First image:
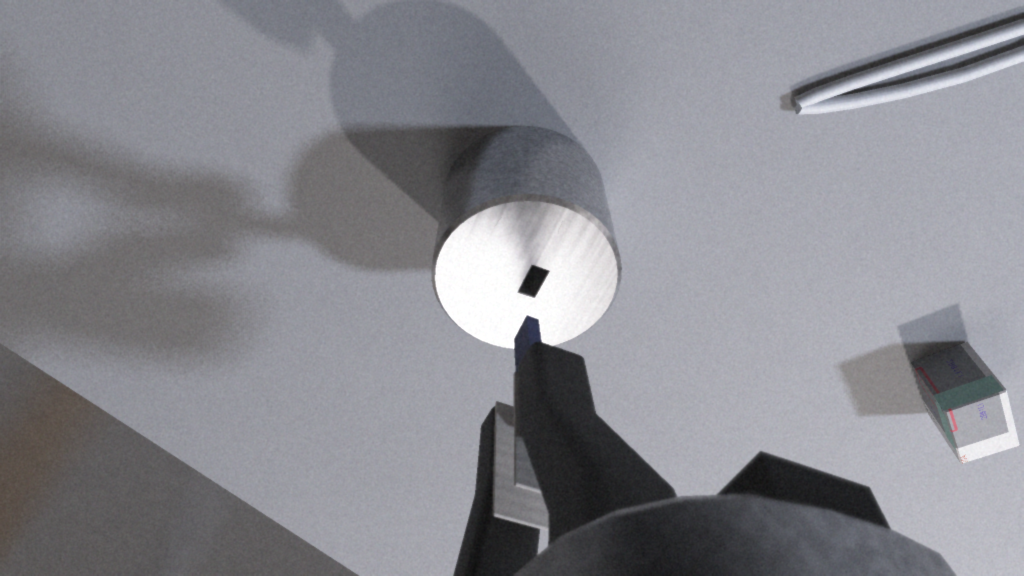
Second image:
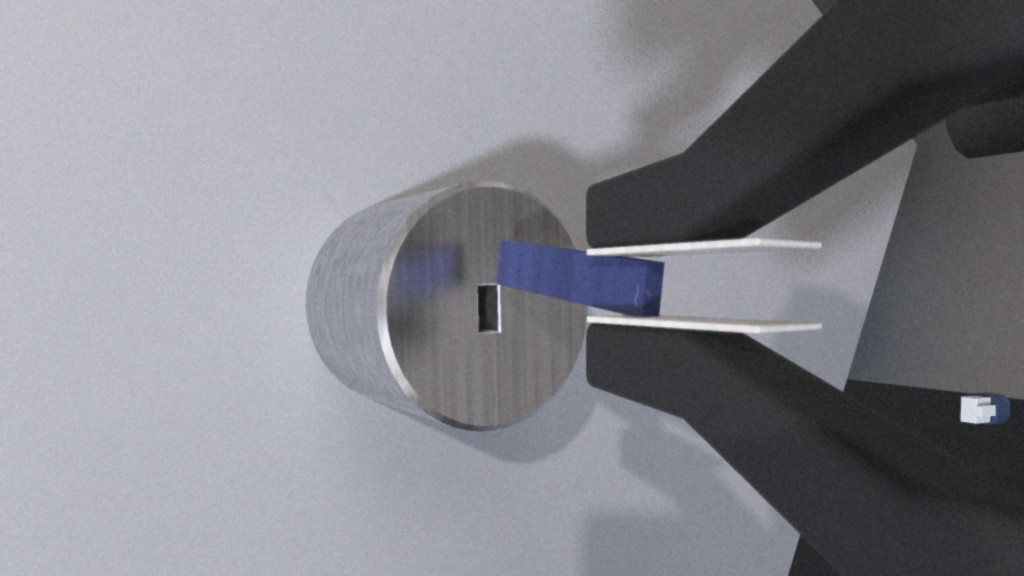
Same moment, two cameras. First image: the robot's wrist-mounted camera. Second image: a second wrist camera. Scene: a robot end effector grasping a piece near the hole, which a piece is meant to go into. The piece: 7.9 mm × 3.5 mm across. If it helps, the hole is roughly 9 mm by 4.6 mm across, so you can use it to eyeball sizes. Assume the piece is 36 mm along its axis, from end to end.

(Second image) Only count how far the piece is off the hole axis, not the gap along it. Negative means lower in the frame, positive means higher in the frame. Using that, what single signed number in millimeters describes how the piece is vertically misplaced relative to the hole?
+8.6 mm

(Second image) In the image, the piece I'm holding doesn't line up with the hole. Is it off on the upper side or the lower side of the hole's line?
upper

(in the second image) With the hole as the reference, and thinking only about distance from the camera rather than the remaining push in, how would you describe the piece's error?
Closer to the camera than the target

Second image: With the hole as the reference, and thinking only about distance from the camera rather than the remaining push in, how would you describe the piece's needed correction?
Further from the camera

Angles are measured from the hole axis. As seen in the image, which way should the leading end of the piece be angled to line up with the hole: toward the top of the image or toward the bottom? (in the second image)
bottom
